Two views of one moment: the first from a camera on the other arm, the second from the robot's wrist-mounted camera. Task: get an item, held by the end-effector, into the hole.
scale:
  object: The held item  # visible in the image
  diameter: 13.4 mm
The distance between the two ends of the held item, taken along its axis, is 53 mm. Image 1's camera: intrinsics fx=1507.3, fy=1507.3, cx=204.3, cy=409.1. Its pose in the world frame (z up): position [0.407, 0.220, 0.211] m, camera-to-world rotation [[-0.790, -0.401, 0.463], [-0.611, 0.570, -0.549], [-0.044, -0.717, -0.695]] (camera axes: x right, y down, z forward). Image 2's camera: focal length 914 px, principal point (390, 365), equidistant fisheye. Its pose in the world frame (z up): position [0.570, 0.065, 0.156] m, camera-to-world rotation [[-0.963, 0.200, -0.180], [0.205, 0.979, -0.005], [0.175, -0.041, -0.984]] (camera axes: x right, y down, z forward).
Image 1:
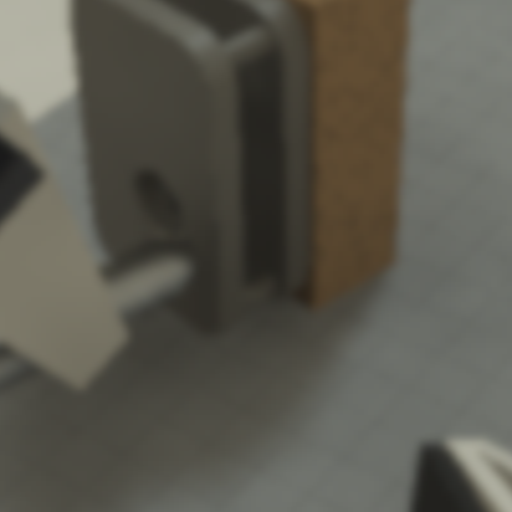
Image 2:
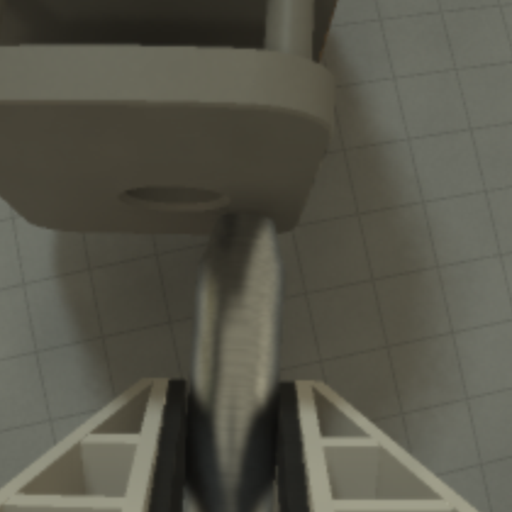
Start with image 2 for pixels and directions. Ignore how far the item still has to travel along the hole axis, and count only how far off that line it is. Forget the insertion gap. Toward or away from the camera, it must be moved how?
Toward the camera
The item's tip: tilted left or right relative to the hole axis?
Right
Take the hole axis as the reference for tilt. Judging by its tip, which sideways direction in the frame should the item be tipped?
Left
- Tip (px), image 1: (187, 256)
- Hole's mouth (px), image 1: (158, 205)
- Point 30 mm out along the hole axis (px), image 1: (37, 268)
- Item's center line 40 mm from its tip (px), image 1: (19, 343)
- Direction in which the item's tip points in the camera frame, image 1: [0.79, -0.46, 0.40]
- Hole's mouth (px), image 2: (173, 199)
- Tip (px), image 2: (245, 219)
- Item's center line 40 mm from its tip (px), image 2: (228, 490)
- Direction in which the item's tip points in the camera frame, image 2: [0.05, -1.00, 0.04]
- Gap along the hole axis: 1 mm
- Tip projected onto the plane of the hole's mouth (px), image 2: (246, 210)
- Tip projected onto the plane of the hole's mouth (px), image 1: (192, 253)
